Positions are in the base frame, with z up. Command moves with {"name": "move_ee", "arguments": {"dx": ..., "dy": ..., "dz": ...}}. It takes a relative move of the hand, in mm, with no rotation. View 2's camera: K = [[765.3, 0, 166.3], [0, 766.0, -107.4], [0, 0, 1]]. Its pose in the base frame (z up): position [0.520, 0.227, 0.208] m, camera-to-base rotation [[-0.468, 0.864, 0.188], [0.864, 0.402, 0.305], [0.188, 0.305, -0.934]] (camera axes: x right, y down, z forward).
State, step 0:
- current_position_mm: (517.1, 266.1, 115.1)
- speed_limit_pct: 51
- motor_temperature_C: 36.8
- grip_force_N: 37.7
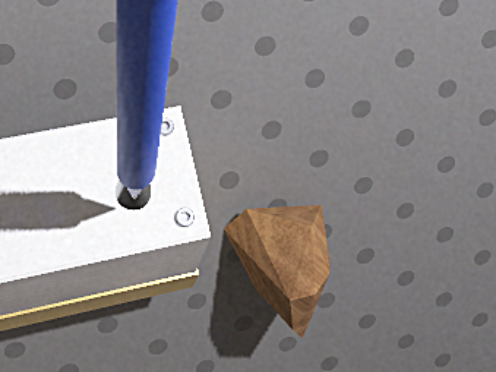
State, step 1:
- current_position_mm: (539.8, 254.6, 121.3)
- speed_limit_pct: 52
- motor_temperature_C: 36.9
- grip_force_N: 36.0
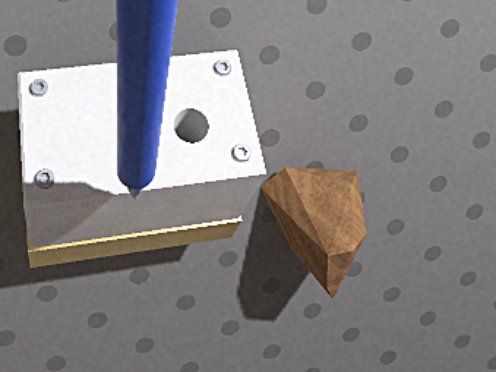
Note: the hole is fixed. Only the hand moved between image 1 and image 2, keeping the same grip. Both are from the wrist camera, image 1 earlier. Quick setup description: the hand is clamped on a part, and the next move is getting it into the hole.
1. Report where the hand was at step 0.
(517.1, 266.1, 115.1)
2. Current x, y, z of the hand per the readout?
(539.8, 254.6, 121.3)
